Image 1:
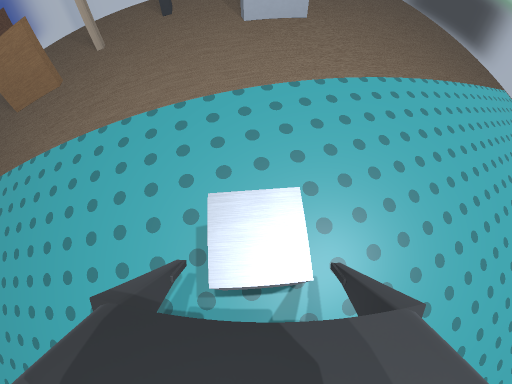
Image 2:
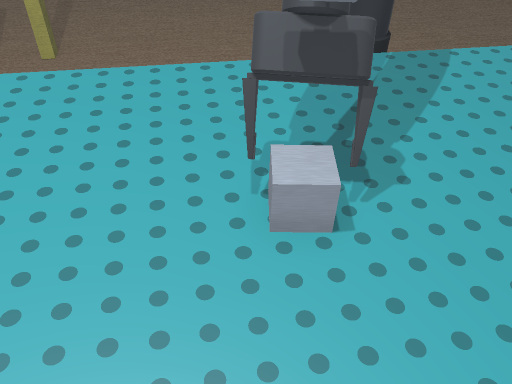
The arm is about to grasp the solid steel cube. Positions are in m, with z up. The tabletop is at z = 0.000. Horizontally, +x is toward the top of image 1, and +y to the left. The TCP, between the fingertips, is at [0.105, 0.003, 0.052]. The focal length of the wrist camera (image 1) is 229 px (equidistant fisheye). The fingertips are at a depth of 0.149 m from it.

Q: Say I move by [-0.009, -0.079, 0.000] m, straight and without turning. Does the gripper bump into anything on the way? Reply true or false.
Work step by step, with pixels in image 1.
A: Path of the gripper's tip: [258, 266] to [367, 272]
Height above the table: 0.052 m to 0.052 m
After 0.019 m, a finger hits the solid steel cube at [212, 264].
Answer: true
